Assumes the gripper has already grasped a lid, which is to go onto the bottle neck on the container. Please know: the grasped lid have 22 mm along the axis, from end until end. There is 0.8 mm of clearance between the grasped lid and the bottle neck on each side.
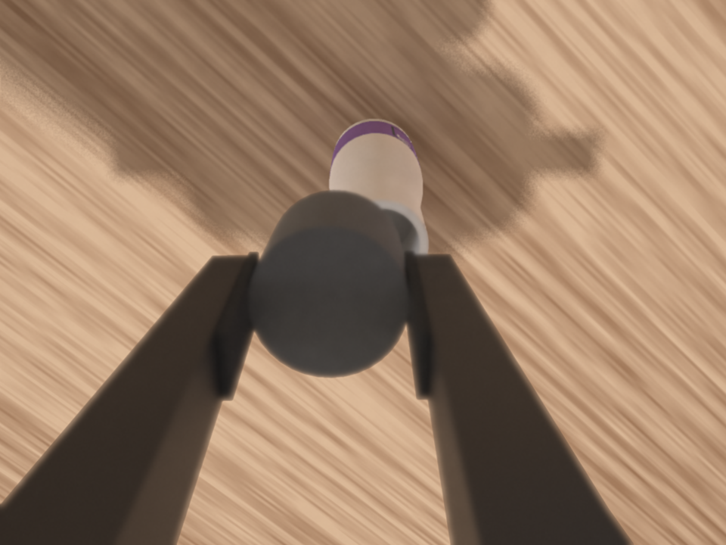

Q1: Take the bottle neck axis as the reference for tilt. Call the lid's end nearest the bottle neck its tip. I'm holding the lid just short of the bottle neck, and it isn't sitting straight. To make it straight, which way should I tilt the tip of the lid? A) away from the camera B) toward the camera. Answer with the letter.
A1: B
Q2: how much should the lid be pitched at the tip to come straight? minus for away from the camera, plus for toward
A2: +3°
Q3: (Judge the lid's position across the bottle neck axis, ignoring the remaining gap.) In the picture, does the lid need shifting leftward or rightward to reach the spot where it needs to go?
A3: It needs shifting rightward.
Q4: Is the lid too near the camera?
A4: Yes
